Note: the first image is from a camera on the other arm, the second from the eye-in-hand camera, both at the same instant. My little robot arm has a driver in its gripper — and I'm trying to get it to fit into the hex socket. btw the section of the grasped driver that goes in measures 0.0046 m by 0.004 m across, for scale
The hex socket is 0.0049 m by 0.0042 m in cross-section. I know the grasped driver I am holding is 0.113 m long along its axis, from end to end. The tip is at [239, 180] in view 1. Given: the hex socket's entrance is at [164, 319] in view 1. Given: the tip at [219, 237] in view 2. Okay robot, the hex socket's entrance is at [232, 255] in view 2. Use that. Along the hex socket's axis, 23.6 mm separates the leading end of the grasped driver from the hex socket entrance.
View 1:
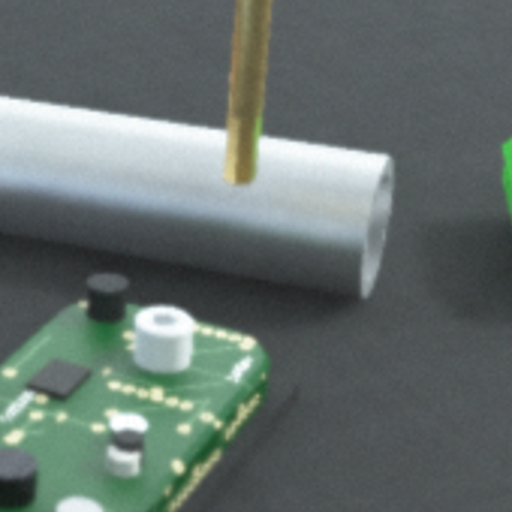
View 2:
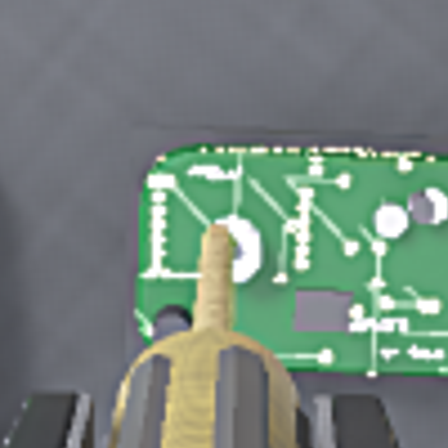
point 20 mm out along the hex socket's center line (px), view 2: [231, 294]

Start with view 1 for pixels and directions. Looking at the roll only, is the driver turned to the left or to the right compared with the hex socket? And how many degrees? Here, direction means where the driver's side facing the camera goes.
Unclear from this view: somewhere between 26 degrees left and 8 degrees right. I'd look again from closer, or from another side.

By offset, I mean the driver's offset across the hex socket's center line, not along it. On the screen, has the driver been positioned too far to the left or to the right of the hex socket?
It has been positioned too far to the right.

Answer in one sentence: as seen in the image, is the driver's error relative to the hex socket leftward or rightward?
Its error is rightward.
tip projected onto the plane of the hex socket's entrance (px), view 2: [222, 196]

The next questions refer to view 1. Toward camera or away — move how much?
1.4 mm away from the camera.
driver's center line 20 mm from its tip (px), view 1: [250, 45]
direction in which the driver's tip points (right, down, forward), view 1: [0.02, 0.90, 0.43]
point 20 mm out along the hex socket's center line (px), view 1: [172, 195]
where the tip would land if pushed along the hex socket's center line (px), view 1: [227, 329]
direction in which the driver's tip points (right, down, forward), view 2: [-0.03, -0.20, 0.98]
